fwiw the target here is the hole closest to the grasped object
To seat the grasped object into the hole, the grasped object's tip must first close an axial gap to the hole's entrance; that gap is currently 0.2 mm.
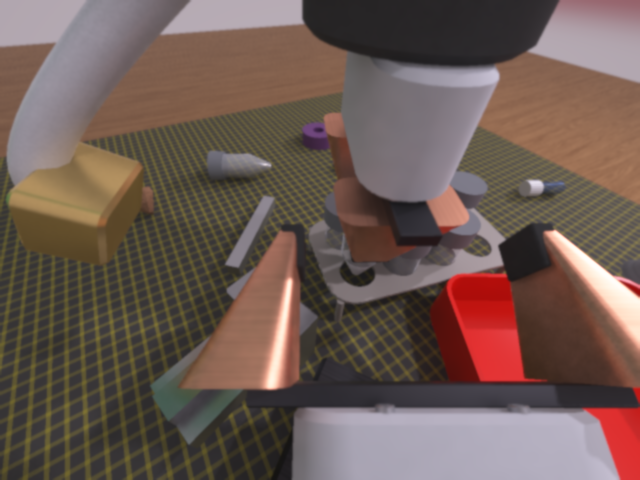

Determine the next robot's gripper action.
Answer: Shift the grasped object 1 mm to the right. Then slide it straight in.

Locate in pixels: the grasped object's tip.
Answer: (356, 271)

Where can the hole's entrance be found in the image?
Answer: (357, 271)

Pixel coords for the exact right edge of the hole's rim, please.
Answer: (375, 276)

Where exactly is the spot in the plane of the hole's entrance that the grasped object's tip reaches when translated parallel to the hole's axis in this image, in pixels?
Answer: (356, 271)

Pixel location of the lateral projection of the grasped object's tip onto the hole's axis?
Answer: (357, 271)

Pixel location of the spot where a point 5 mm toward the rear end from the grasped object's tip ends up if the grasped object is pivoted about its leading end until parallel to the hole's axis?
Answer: (357, 266)

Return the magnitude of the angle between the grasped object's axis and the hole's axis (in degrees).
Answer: 2 deg
